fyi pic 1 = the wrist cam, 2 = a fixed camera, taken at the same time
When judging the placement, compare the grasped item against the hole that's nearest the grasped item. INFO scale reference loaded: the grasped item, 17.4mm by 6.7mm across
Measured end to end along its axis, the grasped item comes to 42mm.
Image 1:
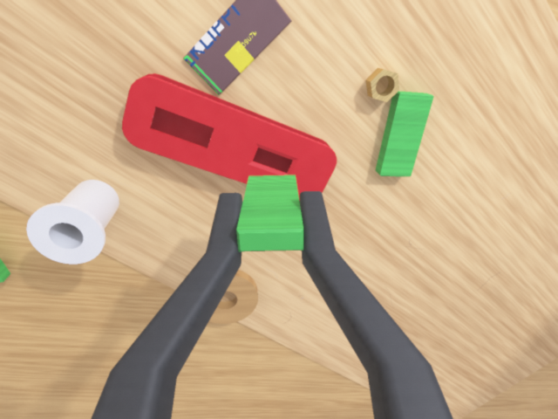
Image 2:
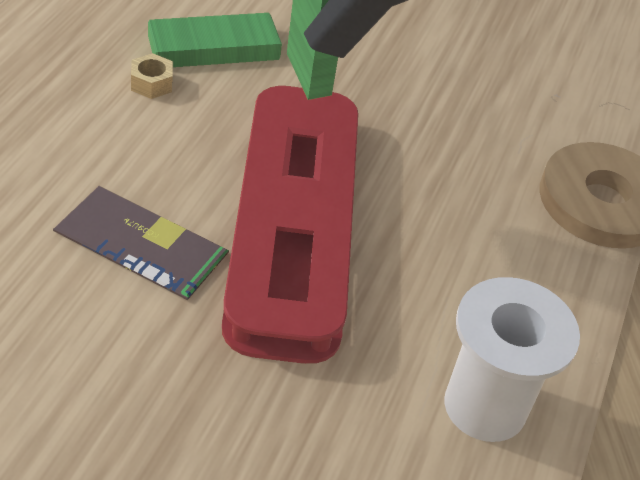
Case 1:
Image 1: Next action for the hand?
Swing the grasped item's back end 6° right and 4° away from the camera, pivoting on its tip. Roll it 24° clockwise, as seen from its back end. Move the grasped item 2.7 mm right and 4.1 mm away from the camera. Then slide it straight in.
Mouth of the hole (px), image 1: [273, 161]
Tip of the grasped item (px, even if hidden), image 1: [272, 183]
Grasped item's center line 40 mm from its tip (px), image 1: [270, 237]
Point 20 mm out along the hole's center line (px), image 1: [278, 178]
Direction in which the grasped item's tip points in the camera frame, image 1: [-0.01, -0.42, 0.91]
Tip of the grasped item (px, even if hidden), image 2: [308, 75]
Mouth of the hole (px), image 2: [303, 153]
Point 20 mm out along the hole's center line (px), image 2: [311, 100]
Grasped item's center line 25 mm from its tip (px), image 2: [318, 5]
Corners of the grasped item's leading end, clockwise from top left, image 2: [289, 56], [308, 53], [328, 95], [309, 99]
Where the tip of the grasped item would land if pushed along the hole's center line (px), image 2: [296, 163]
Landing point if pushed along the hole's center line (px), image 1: [265, 155]

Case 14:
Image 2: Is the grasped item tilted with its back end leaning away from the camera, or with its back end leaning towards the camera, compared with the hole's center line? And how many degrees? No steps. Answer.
Towards, 7°
